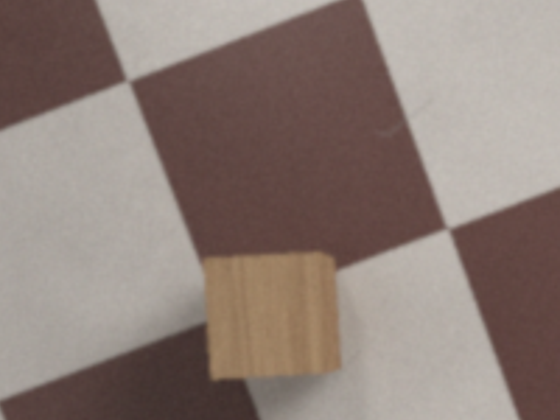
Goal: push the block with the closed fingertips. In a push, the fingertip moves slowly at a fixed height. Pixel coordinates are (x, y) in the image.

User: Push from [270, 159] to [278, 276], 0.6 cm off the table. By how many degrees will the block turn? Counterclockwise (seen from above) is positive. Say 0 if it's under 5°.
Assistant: 0

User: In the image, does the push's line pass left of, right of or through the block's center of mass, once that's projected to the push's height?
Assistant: Through it

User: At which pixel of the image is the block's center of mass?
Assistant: [275, 316]

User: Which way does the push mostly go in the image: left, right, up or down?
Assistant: down
